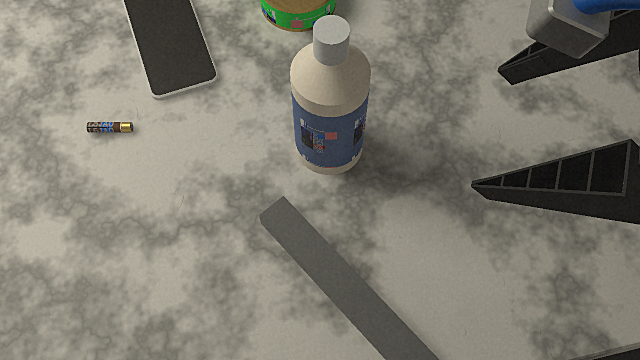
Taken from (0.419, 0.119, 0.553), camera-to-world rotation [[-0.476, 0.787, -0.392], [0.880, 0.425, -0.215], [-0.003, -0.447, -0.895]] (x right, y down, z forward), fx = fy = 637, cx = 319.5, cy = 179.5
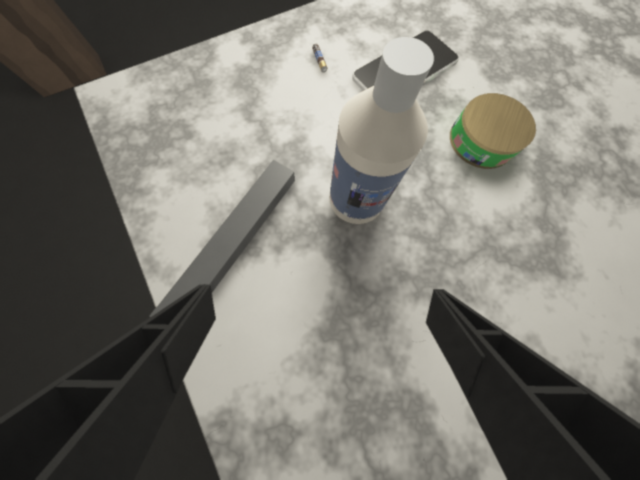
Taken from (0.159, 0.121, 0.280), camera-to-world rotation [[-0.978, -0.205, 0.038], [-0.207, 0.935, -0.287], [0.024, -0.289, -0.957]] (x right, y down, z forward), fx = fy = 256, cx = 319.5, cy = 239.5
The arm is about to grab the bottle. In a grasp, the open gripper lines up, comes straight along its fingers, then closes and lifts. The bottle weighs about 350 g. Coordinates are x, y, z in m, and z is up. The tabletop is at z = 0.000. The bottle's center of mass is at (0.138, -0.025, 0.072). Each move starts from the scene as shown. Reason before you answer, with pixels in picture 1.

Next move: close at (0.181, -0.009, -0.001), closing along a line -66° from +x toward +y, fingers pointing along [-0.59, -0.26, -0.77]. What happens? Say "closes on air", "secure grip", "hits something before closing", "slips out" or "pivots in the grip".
Open fingertips: (274, 183) and (370, 189)
Their height above the table: -0.001 m
Way in: a finger hits the table at (373, 200).
Answer: hits something before closing

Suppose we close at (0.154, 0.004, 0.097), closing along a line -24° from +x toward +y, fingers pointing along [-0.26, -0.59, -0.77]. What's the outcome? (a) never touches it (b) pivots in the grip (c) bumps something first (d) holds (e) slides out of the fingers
Open fingertips: (306, 146) and (392, 89)
Their height above the table: 0.097 m
Way in: clear.
The fingers overlap it by 0.012 m from their tips.
They meet a corner or a slope.
That's too steep for friction to hold.
Answer: e
